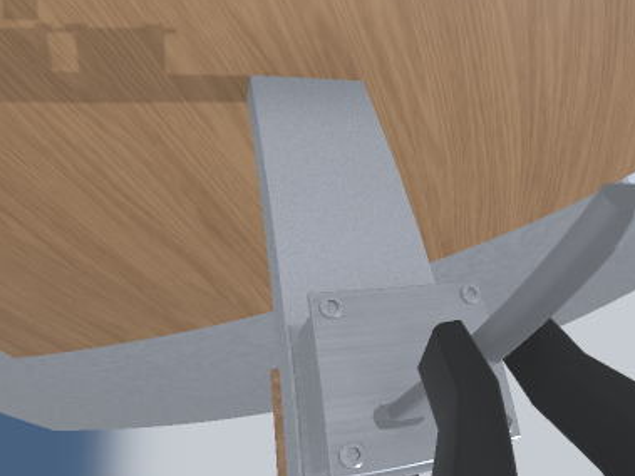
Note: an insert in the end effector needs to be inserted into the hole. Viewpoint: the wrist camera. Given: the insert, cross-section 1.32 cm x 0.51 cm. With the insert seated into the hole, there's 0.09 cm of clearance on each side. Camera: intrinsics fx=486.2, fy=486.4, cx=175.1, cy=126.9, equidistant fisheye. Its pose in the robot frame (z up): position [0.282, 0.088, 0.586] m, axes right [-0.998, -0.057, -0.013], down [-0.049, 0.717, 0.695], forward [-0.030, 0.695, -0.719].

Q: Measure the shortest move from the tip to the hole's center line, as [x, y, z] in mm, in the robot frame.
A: [1.3, 0.0, 0.2]
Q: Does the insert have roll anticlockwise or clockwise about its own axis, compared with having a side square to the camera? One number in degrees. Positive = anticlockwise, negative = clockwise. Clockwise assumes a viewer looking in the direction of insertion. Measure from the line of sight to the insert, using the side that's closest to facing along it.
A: -24
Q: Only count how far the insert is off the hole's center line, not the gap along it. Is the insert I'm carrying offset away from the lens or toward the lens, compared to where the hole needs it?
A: It's offset away from the lens.
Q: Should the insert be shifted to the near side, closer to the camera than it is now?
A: Yes
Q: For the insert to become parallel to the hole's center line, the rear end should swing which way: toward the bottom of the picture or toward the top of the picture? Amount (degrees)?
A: down, 3 degrees
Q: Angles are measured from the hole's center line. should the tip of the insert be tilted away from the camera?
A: yes
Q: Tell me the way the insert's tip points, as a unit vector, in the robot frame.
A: [0.02, 1.00, 0.08]
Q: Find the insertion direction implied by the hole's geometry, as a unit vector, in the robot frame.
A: [-0.03, 1.00, 0.00]
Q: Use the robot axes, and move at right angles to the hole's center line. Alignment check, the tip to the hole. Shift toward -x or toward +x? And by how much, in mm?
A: +x, 1 mm
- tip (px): (410, 409)
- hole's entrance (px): (400, 414)
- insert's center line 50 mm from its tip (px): (532, 305)
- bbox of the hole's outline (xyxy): [373, 400, 425, 429]
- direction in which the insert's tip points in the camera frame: [-0.08, 0.77, 0.63]
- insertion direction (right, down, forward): [-0.03, 0.72, 0.70]
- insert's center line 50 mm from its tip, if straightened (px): (529, 327)
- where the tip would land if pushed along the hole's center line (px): (404, 412)
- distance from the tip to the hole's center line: 1 mm
